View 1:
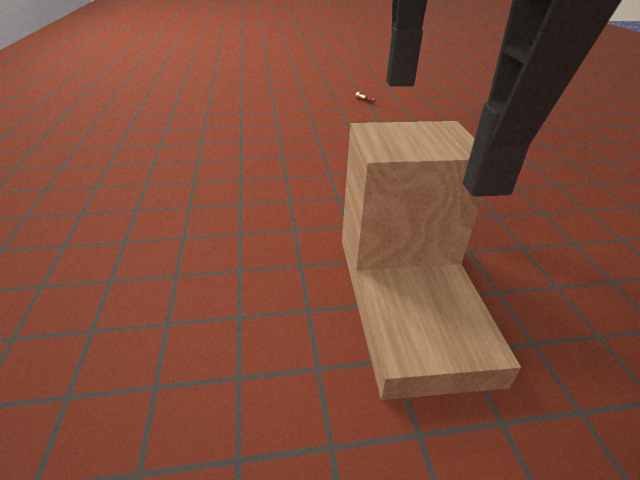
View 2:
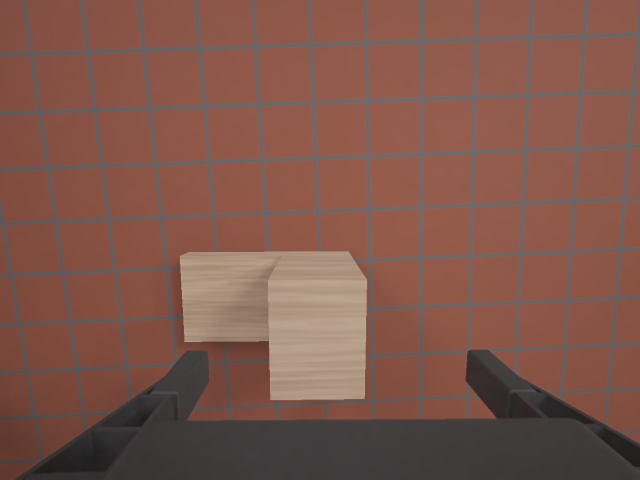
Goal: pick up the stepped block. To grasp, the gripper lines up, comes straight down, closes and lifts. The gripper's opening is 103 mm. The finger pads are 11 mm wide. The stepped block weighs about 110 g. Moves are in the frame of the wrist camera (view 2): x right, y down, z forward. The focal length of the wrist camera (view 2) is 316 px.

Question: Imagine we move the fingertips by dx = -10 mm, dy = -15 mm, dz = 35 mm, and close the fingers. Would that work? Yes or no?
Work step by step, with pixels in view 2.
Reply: Open fingertips: (213, 309) and (415, 309)
Their height above the table: 36 mm
Way in: clear.
The fingers overlap it by 33 mm from their tips.
Width at the pads: 38 mm
Once gripped, the pads press on it head-on.
Weight: about 110 g
Center of mass: (296, 307), 12 mm horizontally from the middle of where it's gripped
The pads can hold that.
Answer: Yes
